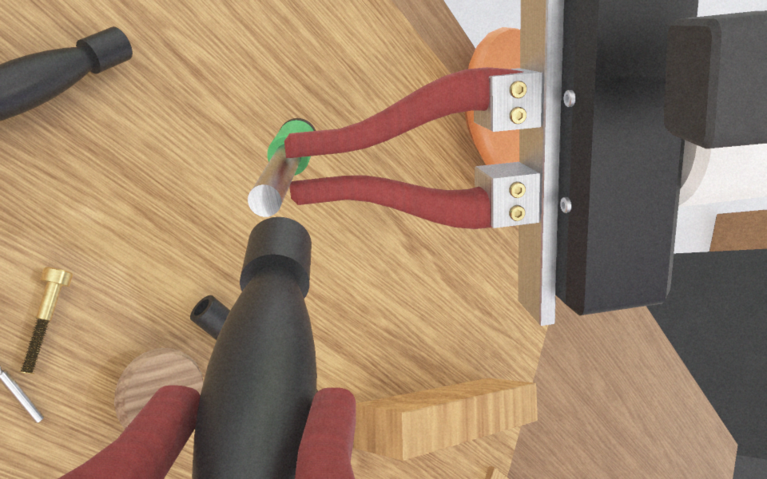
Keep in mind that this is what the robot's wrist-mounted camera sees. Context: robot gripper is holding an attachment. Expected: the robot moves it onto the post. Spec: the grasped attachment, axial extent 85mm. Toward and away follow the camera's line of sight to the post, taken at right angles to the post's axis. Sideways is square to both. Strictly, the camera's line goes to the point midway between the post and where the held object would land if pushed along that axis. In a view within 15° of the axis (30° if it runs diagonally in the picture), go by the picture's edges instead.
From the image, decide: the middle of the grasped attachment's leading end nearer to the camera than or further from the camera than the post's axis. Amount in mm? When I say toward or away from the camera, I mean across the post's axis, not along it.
2 mm further
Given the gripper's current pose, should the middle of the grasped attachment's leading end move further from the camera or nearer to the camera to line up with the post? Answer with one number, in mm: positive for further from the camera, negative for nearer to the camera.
-2
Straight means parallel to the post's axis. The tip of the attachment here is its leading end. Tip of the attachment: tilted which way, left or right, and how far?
7° to the left
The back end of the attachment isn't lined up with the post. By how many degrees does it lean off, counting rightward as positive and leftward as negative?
+7°
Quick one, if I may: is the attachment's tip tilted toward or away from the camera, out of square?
Toward
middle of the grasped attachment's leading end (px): (280, 243)
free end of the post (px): (264, 200)
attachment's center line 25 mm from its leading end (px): (272, 303)
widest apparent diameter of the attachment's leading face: 63 px
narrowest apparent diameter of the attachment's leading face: 53 px
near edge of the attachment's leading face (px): (292, 218)
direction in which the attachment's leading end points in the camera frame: [-0.07, -0.51, 0.86]
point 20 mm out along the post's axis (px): (251, 225)
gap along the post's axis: 19 mm
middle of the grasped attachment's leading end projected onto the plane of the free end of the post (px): (289, 219)
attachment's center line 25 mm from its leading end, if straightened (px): (264, 286)
